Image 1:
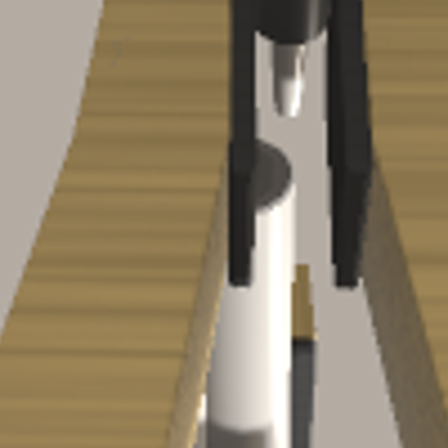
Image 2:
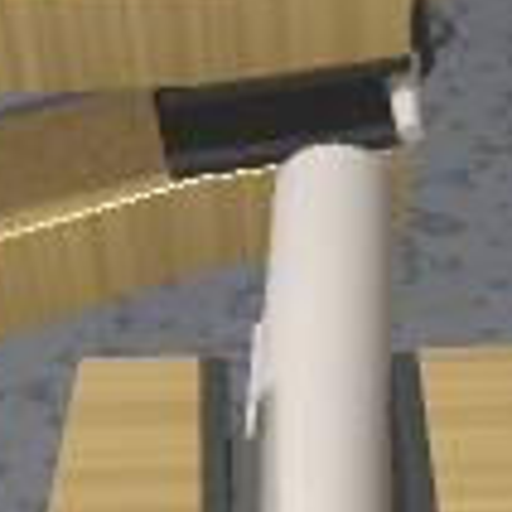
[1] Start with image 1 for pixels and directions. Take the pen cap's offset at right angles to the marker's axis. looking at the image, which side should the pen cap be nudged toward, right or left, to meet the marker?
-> right
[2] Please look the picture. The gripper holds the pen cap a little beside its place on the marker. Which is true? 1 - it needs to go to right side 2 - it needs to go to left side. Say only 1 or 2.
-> 1
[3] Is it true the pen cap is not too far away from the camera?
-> Yes
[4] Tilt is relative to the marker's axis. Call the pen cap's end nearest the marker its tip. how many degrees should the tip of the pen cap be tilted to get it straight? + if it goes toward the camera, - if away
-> +5°
